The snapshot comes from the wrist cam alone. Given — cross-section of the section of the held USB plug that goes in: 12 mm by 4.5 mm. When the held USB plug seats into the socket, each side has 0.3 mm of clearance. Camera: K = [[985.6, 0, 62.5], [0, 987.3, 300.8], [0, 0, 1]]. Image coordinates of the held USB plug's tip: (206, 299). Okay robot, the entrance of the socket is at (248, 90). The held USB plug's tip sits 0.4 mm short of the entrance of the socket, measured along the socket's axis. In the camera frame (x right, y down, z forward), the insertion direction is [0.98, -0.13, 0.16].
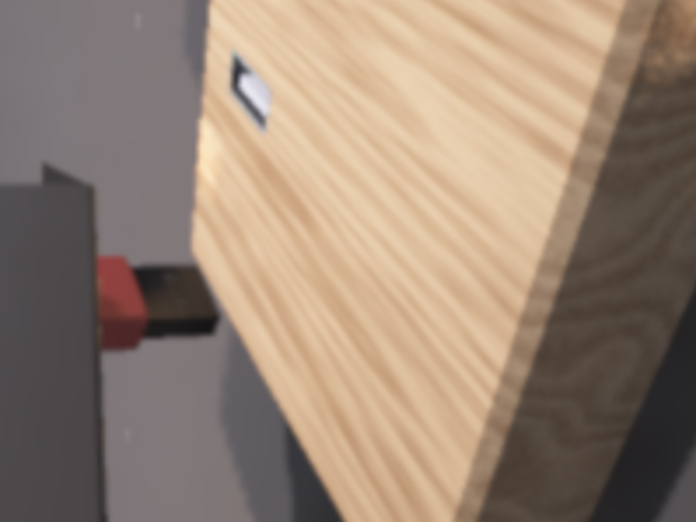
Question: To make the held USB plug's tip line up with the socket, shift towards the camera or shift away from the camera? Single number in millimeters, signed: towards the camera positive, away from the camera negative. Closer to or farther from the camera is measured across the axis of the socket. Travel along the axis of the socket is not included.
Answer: 26.1
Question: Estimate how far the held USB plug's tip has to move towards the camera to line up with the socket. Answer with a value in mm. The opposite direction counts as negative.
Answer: 26.1
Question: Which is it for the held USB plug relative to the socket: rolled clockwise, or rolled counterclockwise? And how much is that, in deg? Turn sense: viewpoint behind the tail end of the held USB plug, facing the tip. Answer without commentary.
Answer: Clockwise, 7.4°
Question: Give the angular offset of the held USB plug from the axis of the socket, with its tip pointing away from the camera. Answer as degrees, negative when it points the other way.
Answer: 5.0
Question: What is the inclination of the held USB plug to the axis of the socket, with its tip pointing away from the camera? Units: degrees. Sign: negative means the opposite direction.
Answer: 5.0
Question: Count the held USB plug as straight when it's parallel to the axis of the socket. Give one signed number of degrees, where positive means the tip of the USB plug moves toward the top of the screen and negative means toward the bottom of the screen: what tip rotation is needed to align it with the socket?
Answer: 6.0
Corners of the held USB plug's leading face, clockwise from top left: (198, 262), (222, 315), (214, 337), (191, 284)
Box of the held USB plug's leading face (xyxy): [191, 262, 222, 337]
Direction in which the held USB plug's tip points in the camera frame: [0.97, -0.03, 0.25]
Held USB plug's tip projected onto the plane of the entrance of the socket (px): (208, 299)
